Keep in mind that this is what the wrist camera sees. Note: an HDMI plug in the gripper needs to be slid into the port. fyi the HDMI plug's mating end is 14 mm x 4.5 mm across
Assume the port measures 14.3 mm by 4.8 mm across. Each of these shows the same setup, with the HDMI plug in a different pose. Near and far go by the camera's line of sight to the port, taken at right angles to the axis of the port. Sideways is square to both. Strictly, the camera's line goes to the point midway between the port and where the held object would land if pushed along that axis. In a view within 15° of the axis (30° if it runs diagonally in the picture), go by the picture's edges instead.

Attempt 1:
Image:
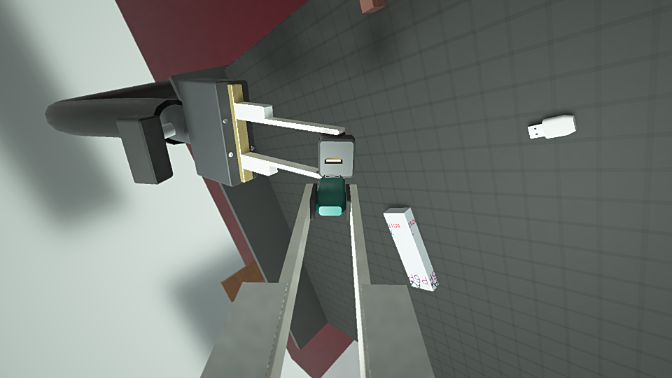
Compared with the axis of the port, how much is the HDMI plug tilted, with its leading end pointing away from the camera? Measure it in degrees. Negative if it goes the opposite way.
0.0

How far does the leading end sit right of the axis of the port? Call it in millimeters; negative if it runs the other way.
0.0

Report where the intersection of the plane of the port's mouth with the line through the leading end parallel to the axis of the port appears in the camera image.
(333, 160)

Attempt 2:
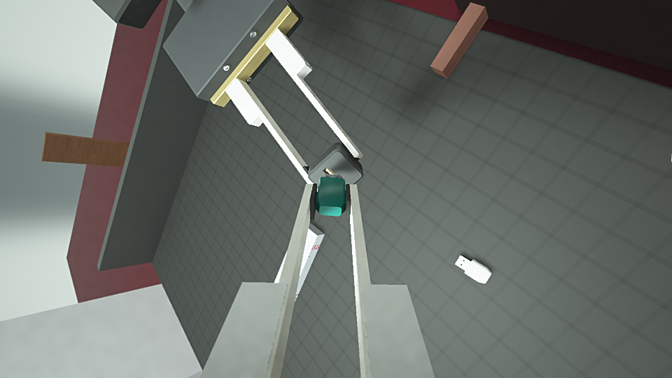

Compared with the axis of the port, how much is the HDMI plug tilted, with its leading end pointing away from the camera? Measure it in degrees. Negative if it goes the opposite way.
+2.6

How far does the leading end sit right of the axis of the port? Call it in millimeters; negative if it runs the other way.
+0.3

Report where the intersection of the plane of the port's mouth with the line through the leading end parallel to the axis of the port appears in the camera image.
(332, 171)

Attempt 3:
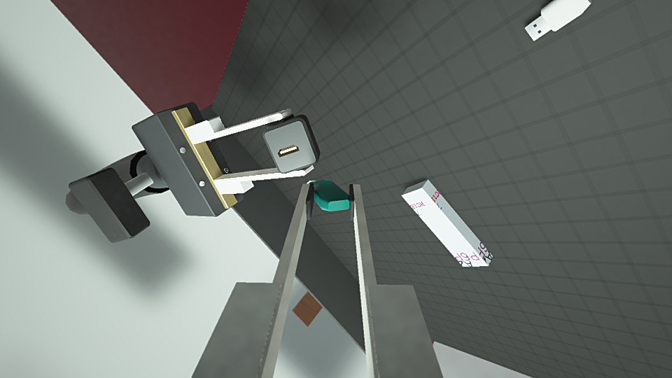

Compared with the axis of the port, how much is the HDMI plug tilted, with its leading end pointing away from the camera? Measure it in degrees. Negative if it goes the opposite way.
+13.9

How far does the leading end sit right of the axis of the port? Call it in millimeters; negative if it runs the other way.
+25.5

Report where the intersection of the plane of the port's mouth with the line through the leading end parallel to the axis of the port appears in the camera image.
(317, 181)

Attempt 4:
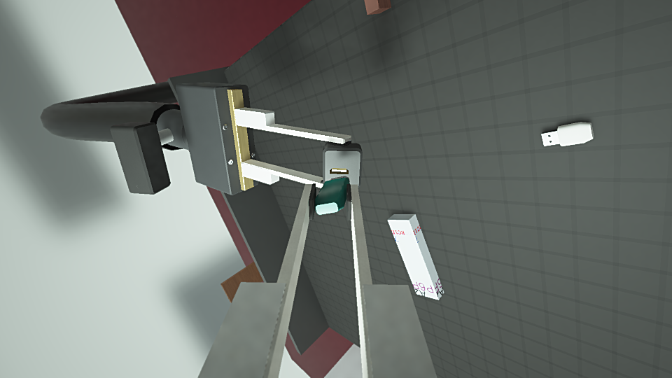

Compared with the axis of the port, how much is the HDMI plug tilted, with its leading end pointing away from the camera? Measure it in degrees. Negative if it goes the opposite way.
+3.8

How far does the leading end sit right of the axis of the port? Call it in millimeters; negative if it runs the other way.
+0.1

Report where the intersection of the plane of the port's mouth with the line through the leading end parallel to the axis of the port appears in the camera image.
(339, 169)

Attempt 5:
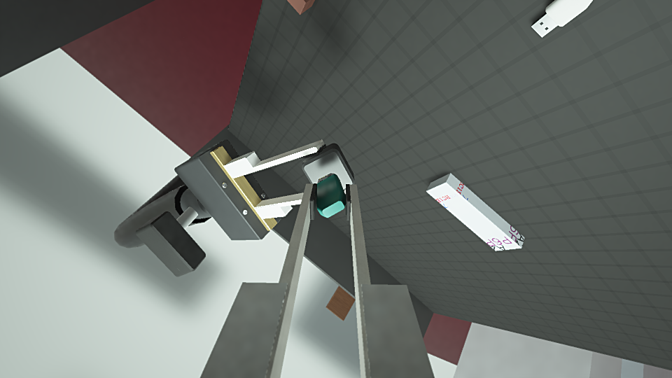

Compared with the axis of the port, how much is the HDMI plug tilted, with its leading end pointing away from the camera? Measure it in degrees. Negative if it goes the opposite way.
+3.8

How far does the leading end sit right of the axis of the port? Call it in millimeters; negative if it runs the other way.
0.0

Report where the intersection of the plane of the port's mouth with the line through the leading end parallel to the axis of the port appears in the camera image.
(327, 172)

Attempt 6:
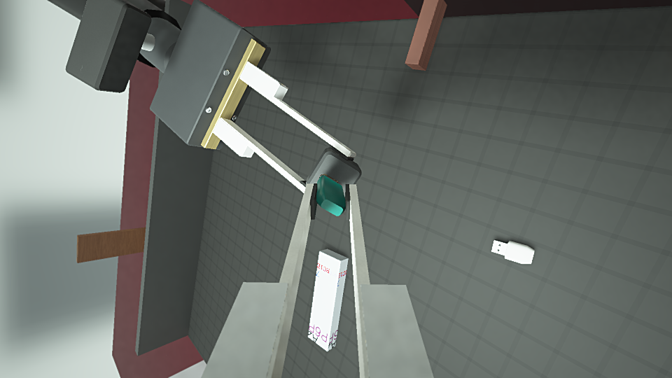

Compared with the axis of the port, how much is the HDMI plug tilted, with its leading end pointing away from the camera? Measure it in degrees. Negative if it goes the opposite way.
0.0

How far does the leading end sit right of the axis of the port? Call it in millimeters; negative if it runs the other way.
-0.1

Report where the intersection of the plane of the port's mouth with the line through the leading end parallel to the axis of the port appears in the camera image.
(329, 180)

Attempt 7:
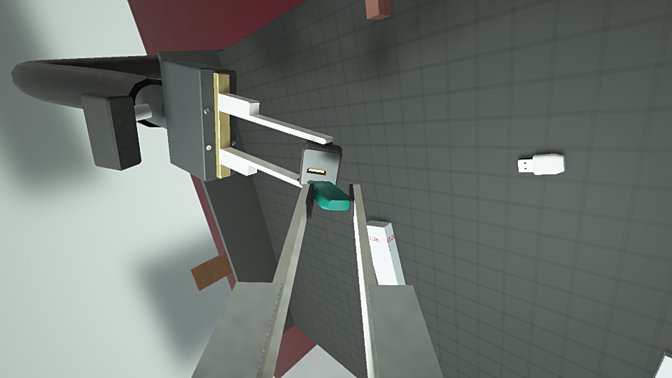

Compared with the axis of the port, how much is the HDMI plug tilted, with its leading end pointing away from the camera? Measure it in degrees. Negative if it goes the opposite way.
+12.3

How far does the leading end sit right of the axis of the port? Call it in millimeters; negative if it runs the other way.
+1.4

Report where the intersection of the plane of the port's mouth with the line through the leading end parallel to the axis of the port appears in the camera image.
(318, 172)

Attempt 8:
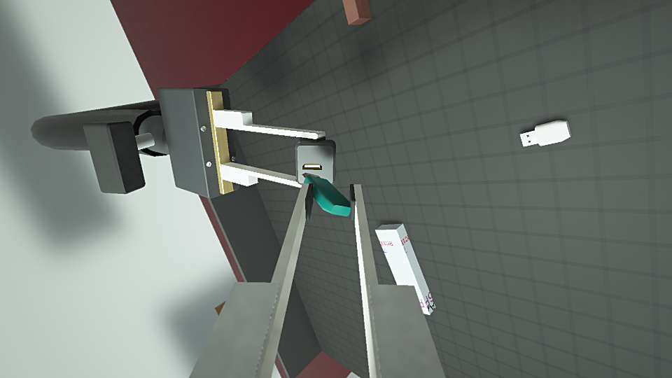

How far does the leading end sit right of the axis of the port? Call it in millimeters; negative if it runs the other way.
+1.5

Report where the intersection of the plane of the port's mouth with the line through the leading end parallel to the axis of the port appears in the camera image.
(313, 168)
